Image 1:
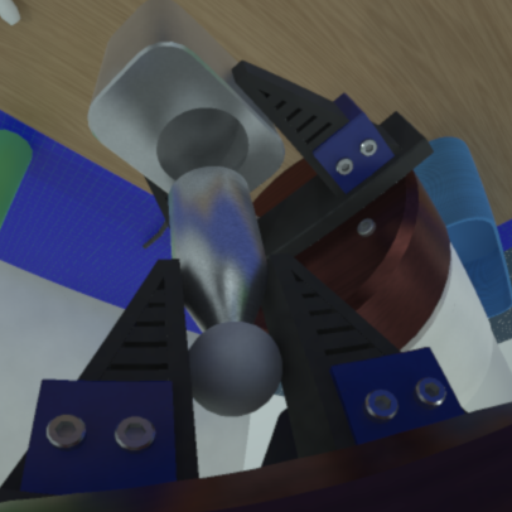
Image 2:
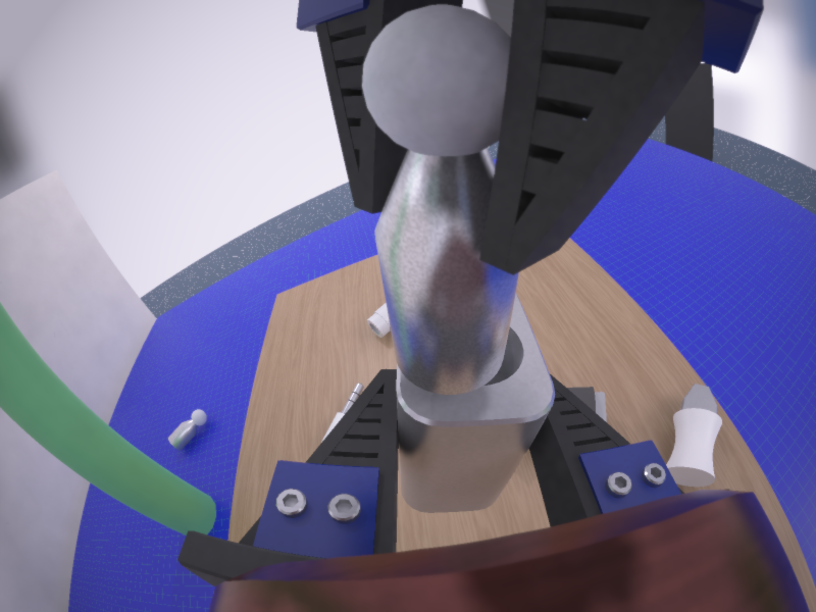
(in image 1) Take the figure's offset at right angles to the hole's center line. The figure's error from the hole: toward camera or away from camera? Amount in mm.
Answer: Away from camera, 9 mm.
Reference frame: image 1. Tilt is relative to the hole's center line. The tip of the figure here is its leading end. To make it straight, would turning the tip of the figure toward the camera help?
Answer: No
